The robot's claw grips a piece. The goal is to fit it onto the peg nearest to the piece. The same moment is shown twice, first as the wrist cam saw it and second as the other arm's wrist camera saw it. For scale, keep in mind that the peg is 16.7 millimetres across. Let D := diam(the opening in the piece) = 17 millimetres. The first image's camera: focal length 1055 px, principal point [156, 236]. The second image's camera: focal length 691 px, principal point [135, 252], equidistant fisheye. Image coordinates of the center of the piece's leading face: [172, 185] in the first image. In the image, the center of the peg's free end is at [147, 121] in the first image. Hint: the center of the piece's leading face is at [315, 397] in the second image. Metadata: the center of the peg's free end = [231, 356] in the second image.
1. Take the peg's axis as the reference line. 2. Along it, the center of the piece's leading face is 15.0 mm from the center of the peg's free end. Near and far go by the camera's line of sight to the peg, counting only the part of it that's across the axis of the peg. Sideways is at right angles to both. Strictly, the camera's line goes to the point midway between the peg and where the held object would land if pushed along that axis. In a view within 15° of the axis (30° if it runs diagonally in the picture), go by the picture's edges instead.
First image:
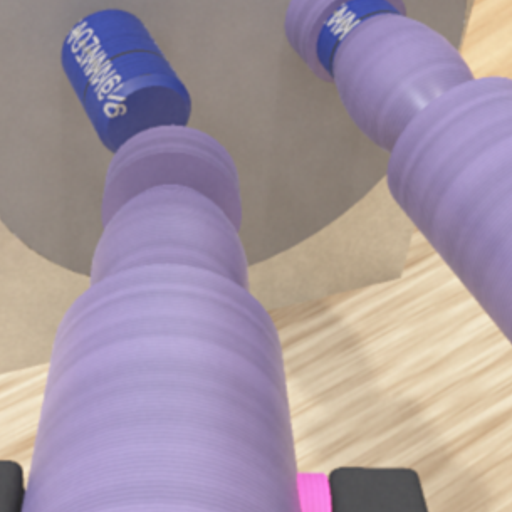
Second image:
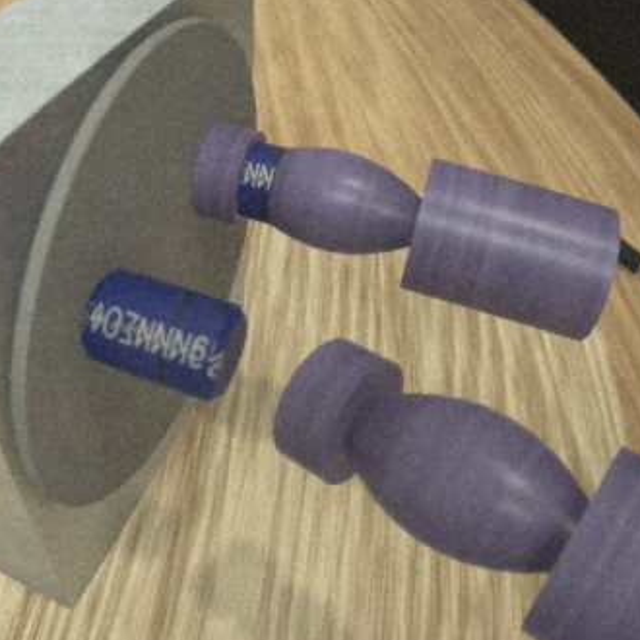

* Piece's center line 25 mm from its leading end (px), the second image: [448, 471]
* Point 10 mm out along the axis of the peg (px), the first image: [168, 156]
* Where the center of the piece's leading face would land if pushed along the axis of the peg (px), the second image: [228, 368]
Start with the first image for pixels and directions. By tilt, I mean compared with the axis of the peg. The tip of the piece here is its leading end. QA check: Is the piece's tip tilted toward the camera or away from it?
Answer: The tip is tilted 21° away from the camera.
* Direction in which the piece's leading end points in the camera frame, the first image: [0.03, -0.50, 0.87]
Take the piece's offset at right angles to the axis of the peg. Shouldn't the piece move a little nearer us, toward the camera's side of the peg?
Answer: Yes
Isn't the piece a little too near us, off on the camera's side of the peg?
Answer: No
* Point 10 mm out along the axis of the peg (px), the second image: [290, 375]
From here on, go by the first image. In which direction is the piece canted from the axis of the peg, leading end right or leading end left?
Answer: Right
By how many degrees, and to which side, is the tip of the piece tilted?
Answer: 14° to the right
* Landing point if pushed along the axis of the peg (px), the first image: [140, 131]
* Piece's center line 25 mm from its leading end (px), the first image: [169, 269]
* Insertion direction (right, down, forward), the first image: [-0.34, -0.64, 0.69]
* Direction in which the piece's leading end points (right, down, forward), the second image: [-0.62, -0.31, 0.72]
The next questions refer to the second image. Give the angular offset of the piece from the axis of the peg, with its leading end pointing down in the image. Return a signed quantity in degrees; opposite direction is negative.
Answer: -9
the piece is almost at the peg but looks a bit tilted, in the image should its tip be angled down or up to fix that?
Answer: its tip should be angled down.
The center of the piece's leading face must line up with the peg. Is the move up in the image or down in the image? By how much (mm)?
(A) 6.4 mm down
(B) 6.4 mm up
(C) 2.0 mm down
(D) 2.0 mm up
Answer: D
